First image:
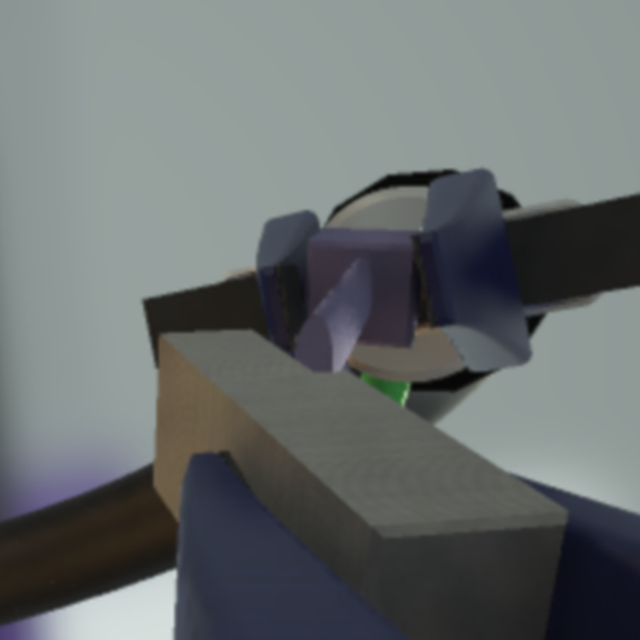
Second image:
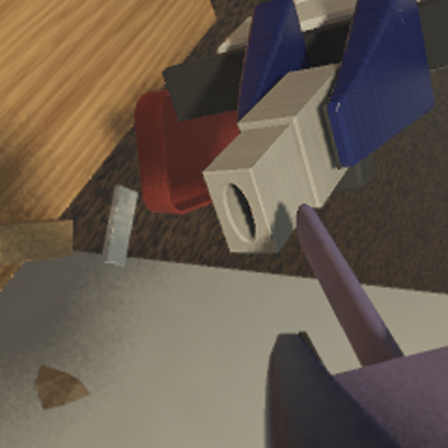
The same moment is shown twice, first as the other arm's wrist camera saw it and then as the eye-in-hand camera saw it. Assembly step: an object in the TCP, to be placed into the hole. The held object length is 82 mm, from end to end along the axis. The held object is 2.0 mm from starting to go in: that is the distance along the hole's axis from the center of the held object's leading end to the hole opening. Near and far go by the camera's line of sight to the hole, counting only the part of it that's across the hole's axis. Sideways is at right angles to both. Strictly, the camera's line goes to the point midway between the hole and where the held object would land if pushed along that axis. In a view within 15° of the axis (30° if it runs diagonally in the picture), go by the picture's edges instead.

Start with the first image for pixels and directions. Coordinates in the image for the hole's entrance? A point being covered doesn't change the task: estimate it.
(200, 407)

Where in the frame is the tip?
(312, 366)

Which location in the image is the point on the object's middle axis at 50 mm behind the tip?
(354, 301)

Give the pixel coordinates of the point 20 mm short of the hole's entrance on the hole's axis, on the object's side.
(154, 360)

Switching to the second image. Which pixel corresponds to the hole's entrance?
(239, 213)

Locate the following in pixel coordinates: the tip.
(310, 234)

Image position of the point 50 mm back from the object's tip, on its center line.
(393, 382)

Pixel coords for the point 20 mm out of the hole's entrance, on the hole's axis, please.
(195, 266)

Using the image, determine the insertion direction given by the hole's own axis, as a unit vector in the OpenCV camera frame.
[0.55, -0.55, 0.63]

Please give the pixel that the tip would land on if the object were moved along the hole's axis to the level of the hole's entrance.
(314, 228)

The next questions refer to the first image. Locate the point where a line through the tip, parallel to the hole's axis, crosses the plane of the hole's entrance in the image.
(320, 371)

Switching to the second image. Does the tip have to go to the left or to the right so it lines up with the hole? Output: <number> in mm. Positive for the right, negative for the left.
-14.3

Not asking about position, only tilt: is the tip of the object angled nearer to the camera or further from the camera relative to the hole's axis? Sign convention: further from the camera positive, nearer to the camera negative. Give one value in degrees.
+28

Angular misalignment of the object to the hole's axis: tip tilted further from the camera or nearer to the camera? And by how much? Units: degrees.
further, 28°

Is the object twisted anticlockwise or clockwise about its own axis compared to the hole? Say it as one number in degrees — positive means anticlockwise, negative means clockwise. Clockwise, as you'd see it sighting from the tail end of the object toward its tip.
-1

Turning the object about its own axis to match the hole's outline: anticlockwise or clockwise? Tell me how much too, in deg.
anticlockwise, 1°

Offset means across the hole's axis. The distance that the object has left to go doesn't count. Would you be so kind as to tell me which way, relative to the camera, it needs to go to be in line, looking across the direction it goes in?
Away from the camera

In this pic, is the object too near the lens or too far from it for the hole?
Too near

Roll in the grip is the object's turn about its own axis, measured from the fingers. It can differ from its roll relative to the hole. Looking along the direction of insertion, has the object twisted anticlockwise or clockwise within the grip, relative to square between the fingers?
anticlockwise

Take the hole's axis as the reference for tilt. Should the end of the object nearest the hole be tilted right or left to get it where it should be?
right

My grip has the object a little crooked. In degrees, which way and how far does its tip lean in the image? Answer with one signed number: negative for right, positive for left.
21°

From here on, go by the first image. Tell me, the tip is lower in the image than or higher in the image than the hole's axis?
higher

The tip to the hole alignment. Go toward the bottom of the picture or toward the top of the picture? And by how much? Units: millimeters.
down, 13.5 mm
